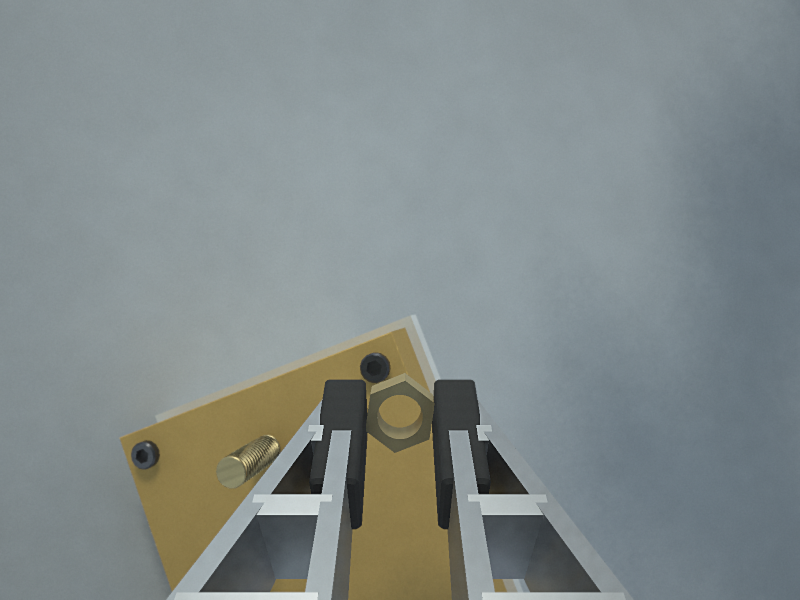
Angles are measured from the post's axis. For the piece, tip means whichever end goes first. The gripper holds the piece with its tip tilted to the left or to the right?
The tip is tilted to the left.
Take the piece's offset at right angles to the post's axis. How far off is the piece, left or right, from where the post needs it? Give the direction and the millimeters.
32 mm right
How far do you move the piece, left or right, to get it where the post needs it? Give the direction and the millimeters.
32 mm left
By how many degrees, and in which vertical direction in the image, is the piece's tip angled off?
5° up
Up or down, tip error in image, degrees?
Up 5°
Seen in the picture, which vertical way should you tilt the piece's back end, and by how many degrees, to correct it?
Up, 5°
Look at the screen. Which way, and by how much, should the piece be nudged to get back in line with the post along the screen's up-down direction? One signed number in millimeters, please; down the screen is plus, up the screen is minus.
+14 mm
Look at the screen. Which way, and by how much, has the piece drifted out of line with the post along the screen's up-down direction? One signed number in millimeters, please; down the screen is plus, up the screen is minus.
-14 mm
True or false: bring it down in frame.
True
